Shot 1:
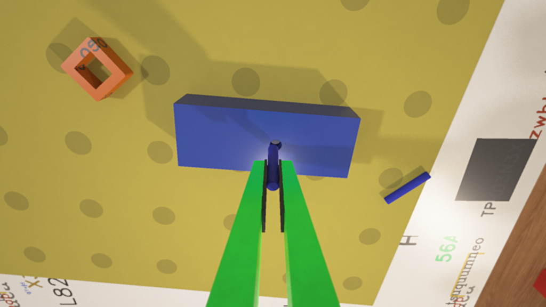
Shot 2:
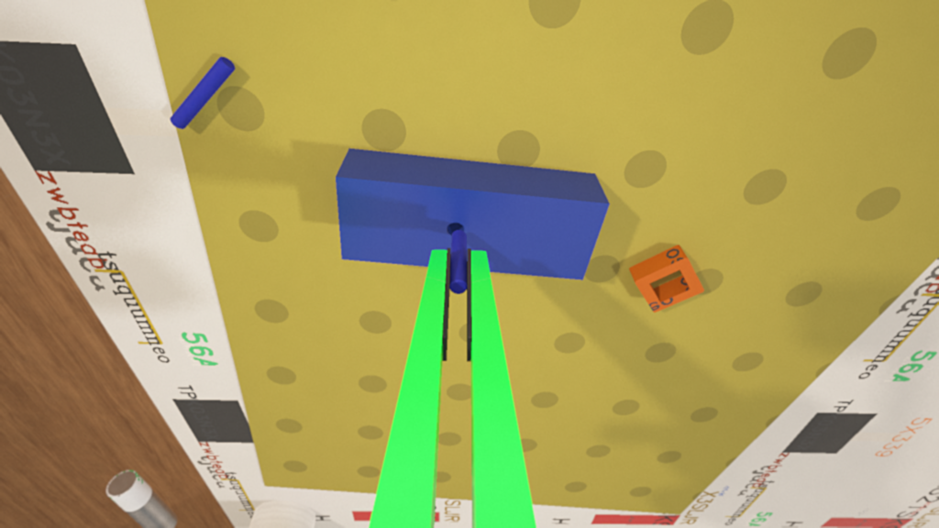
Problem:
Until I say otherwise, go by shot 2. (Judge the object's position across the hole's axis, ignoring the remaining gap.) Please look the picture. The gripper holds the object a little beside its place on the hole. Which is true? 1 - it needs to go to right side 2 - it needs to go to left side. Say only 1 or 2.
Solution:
2

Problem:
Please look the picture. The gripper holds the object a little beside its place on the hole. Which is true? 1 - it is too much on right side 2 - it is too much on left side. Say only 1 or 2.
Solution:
1

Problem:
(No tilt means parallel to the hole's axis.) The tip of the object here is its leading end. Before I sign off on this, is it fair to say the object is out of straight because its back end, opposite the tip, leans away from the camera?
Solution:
No

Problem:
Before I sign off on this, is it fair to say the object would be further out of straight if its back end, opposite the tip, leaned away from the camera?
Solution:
No

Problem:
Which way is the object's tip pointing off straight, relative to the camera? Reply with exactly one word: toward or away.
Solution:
away
